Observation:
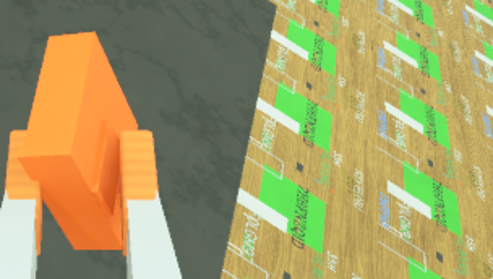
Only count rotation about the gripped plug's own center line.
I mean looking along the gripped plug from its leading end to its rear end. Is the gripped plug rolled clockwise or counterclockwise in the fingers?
clockwise
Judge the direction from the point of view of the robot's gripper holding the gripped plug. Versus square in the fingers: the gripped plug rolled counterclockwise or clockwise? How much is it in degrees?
counterclockwise, 19 deg
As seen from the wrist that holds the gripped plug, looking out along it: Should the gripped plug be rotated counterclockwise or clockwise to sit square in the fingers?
clockwise
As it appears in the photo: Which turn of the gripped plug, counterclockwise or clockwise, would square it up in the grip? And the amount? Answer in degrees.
clockwise, 19 deg
